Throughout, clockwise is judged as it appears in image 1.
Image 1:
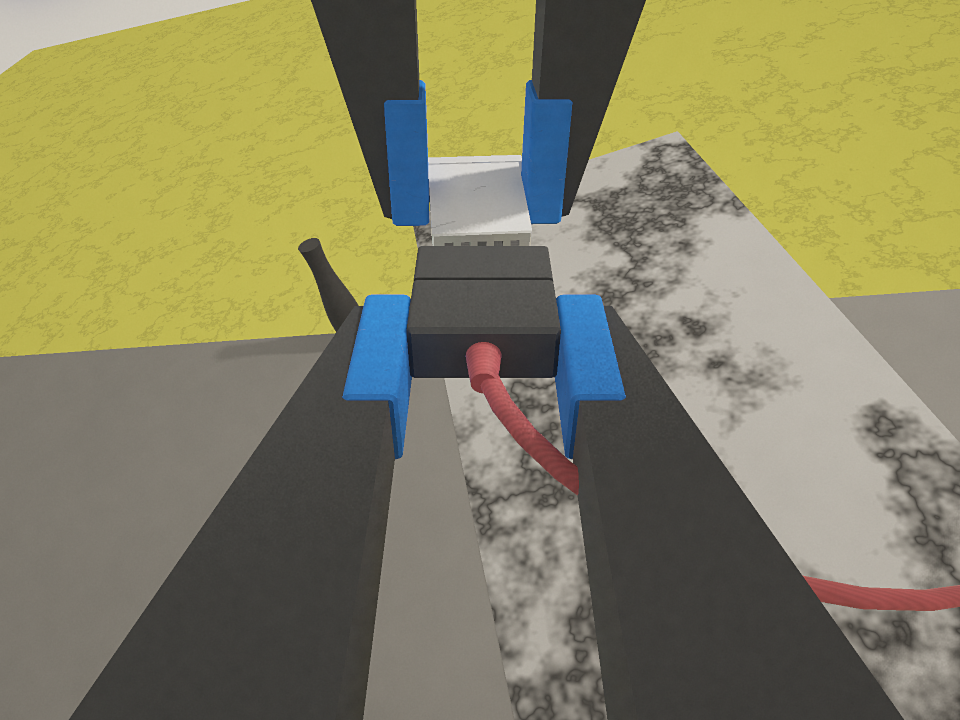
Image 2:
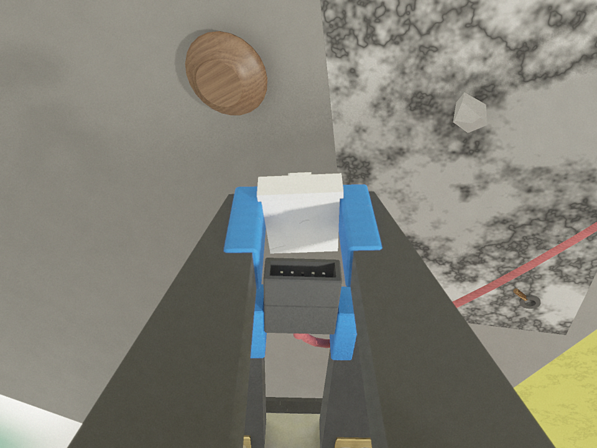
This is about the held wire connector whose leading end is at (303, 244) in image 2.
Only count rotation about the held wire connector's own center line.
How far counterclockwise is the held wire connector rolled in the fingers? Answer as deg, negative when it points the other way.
0
